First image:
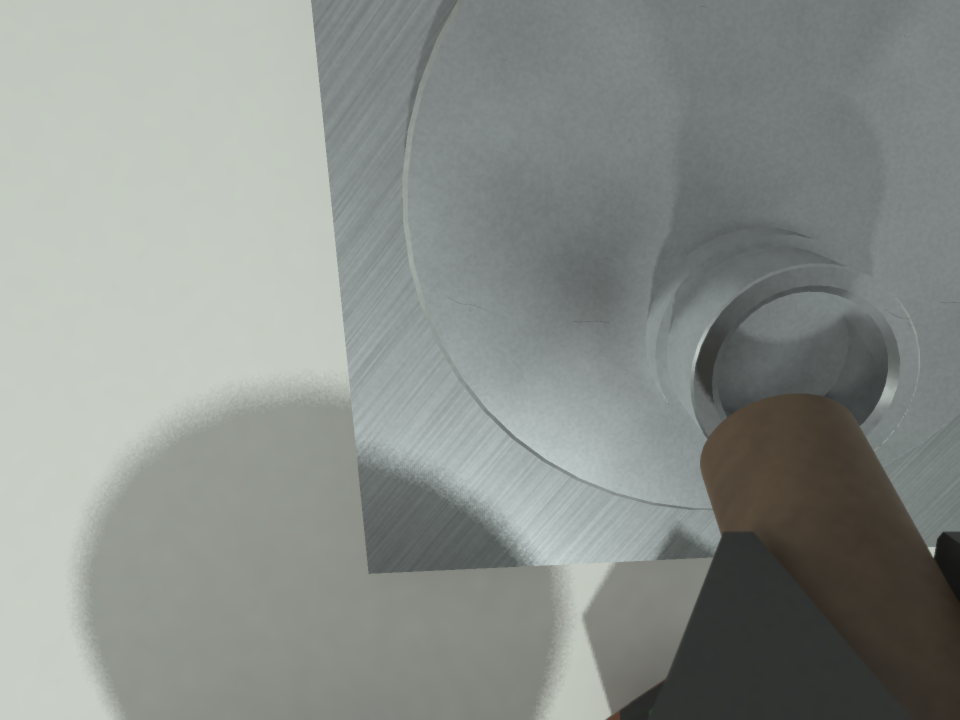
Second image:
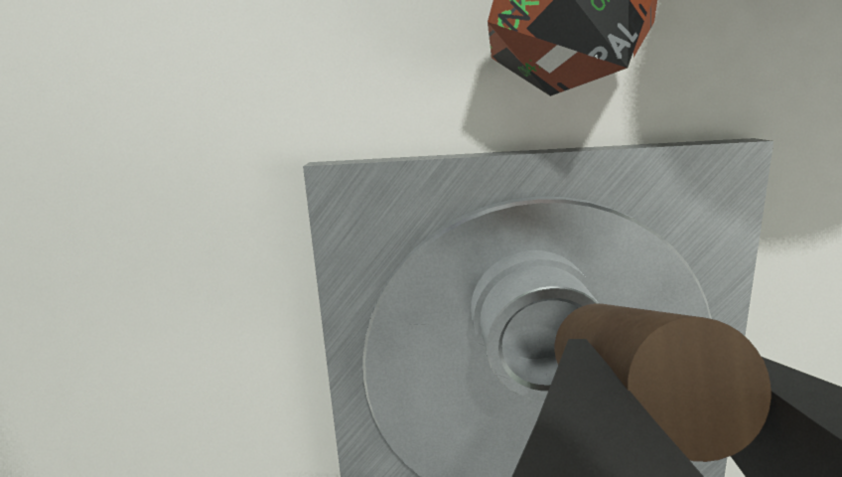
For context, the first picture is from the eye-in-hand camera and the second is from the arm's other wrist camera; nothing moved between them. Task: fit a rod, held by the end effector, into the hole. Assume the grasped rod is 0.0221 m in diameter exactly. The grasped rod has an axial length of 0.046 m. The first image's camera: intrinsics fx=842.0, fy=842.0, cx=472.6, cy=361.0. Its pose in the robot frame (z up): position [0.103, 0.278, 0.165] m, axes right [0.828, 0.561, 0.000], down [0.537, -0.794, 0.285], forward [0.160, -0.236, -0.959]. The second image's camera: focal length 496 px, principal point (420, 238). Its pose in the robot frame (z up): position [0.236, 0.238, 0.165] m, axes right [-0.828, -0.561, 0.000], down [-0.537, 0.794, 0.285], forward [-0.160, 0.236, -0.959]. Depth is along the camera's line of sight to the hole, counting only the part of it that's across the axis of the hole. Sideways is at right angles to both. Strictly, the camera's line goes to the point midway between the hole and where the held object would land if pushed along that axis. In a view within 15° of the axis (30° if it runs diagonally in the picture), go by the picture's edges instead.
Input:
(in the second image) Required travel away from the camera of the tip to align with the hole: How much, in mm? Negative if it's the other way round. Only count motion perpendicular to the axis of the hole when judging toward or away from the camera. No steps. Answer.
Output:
2

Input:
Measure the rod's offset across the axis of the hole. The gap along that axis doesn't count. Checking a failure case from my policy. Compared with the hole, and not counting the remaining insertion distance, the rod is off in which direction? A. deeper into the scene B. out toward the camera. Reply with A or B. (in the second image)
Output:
B

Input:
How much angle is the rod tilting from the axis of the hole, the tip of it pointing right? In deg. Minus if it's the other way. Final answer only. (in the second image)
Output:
-10

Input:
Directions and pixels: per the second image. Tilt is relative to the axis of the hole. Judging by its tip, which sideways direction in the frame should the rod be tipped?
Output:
Right

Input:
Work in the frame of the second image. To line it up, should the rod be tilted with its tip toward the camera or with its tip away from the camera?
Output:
Tilt it 19° with its tip toward the camera.

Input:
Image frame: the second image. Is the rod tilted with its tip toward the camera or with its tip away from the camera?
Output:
It's tilted 19° with its tip away from the camera.
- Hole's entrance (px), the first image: (805, 377)
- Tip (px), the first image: (779, 453)
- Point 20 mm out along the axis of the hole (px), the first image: (863, 423)
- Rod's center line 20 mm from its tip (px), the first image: (828, 568)
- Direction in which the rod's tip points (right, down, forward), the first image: [-0.02, -0.61, 0.79]
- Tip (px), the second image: (599, 348)
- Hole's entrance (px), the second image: (550, 345)
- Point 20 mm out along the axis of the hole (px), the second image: (571, 387)
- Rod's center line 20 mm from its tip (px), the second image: (632, 361)
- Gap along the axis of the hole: 14 mm
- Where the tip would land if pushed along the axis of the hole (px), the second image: (582, 323)
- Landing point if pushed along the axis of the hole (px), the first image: (748, 418)

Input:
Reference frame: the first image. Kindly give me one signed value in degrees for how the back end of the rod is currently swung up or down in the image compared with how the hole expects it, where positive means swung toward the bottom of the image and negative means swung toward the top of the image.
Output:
+21°

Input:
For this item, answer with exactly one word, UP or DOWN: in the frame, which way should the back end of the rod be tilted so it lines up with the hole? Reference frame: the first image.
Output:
UP

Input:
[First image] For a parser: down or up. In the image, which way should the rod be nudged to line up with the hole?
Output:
up

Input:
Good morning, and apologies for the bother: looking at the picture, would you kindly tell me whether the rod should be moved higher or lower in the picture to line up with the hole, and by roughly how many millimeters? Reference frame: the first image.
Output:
Higher, by 7 mm
